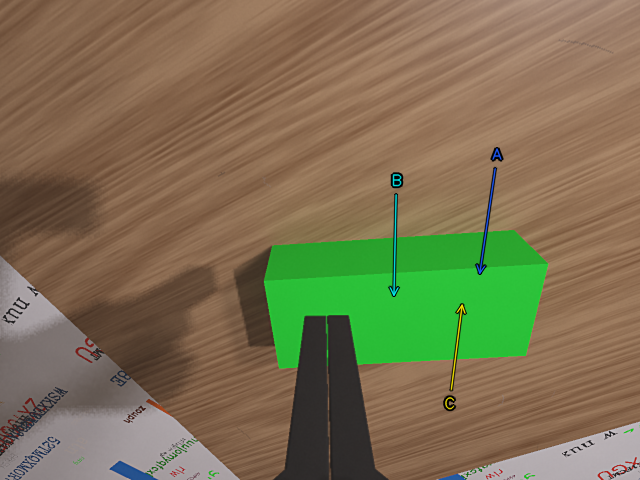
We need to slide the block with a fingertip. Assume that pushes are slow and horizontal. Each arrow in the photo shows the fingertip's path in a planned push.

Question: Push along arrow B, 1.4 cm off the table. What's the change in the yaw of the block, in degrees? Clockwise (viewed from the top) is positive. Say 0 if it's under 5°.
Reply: 0
